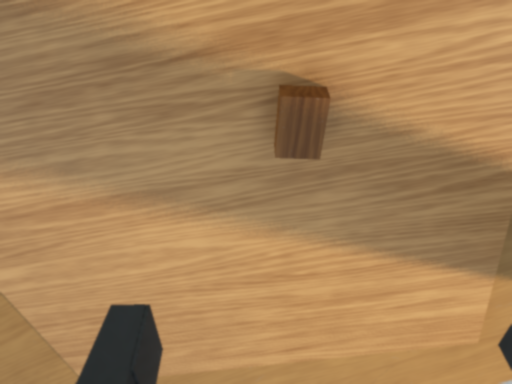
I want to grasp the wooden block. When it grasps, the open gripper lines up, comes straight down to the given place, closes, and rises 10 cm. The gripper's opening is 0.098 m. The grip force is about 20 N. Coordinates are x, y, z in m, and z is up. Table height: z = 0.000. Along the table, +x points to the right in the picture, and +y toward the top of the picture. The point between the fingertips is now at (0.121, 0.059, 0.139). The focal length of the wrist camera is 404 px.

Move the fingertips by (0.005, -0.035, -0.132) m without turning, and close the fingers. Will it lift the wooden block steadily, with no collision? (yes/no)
yes

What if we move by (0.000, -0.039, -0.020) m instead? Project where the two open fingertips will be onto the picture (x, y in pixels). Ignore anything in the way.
(183, 341) and (444, 337)

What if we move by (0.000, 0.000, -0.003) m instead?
(159, 318) and (505, 313)
